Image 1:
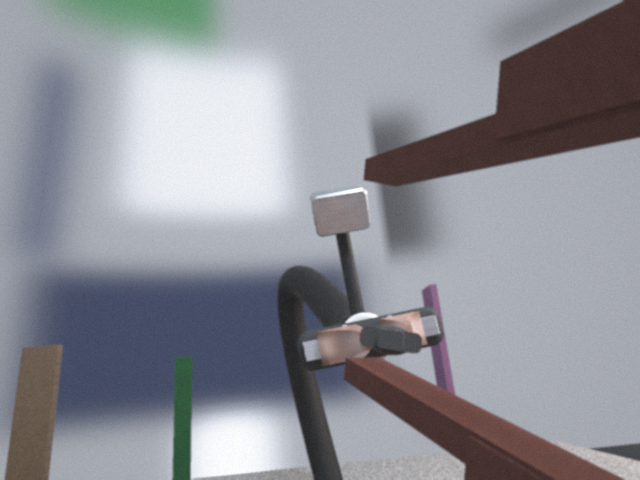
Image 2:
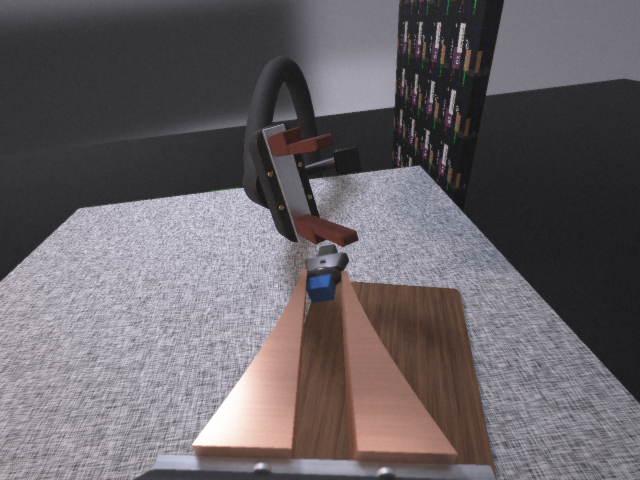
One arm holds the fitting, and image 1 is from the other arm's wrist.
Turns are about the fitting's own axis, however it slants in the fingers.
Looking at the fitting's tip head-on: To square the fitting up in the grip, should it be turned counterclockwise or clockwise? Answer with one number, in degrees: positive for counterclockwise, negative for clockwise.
19
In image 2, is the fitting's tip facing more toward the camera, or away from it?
Away
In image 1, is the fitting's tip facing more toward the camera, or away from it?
Toward
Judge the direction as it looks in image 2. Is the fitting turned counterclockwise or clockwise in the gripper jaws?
Counterclockwise
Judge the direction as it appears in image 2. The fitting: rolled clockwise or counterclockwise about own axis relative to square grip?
Counterclockwise
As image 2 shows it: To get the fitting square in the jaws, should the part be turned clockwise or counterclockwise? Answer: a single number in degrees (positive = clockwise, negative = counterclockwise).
19
